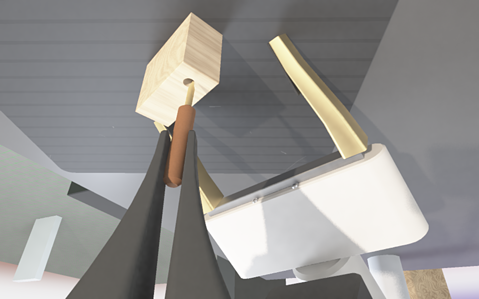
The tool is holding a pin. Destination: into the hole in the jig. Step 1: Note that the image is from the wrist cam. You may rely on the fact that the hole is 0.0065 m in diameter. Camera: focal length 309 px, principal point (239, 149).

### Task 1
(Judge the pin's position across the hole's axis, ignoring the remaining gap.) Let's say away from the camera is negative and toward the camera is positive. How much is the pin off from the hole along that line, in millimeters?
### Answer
+3.2 mm
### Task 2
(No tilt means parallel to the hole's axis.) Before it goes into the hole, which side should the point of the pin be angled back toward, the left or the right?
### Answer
It should be angled back toward the left.
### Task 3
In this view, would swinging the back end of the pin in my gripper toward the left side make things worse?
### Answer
Yes
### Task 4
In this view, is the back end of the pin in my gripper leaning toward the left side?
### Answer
Yes
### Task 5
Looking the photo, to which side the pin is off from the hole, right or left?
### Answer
Right
